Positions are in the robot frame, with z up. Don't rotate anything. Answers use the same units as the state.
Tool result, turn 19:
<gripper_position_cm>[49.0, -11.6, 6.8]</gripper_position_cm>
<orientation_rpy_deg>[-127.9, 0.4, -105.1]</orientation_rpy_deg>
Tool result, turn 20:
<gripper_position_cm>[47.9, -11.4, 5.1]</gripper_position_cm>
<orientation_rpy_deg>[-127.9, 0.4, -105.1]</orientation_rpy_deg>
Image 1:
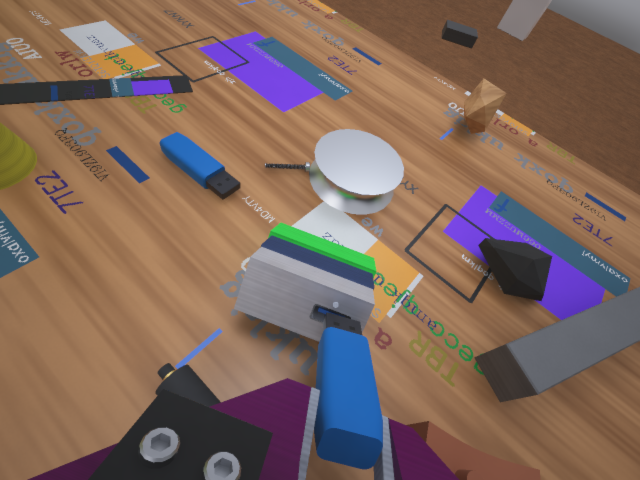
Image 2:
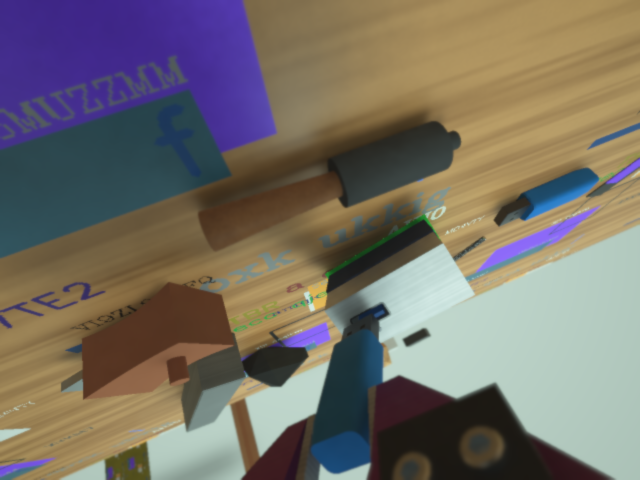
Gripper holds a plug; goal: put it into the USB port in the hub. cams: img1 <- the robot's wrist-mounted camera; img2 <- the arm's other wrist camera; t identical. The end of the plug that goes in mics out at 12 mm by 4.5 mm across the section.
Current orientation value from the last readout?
[-127.9, 0.4, -105.1]
